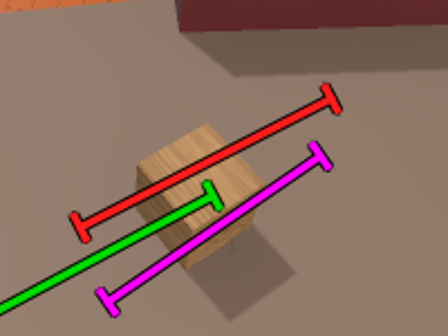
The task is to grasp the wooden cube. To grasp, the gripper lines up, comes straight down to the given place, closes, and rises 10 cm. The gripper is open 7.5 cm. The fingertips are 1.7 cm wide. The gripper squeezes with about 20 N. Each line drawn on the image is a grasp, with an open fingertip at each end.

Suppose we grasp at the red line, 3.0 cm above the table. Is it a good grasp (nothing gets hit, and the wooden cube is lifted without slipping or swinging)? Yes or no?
No
